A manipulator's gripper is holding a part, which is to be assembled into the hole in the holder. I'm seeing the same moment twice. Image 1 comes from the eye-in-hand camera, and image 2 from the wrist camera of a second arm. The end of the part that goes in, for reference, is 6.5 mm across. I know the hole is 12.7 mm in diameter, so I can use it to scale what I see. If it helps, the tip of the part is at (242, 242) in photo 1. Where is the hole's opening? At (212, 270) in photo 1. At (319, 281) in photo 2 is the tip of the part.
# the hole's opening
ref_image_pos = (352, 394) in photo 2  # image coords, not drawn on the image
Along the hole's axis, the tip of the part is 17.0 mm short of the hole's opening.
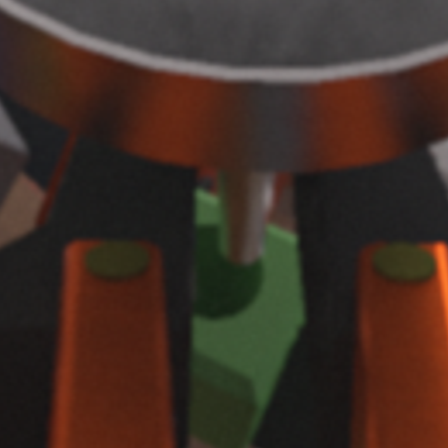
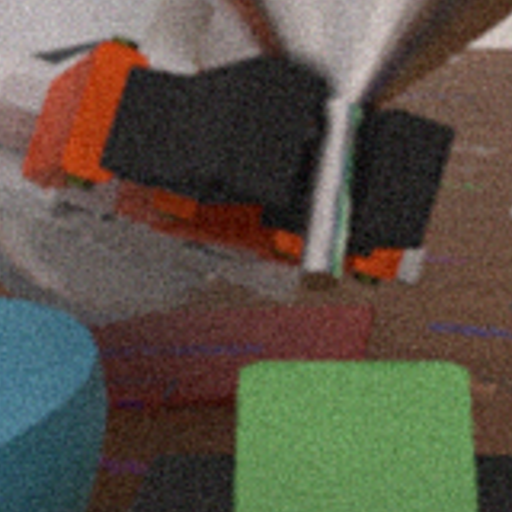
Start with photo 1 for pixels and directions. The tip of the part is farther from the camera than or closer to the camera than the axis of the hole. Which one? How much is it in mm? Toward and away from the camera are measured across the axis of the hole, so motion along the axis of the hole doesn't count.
4.6 mm closer
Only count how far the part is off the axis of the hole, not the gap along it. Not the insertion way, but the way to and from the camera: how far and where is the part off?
4.6 mm too close to the camera
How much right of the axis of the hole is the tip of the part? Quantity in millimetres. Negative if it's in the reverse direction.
2.6
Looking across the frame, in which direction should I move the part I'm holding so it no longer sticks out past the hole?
To the left.
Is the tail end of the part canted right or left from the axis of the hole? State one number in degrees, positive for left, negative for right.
6
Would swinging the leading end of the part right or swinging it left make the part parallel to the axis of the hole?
left
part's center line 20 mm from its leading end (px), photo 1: (246, 142)
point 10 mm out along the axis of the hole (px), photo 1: (220, 231)
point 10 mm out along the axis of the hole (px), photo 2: (351, 316)
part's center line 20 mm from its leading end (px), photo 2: (334, 151)
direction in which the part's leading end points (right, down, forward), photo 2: [-0.09, 0.84, -0.54]
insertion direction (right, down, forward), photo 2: [0.00, 0.85, -0.52]
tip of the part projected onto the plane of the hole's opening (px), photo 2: (319, 408)
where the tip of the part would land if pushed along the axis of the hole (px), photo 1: (225, 310)
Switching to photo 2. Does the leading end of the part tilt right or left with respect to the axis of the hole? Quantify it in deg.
5° left
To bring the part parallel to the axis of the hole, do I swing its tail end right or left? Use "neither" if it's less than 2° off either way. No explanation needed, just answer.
left
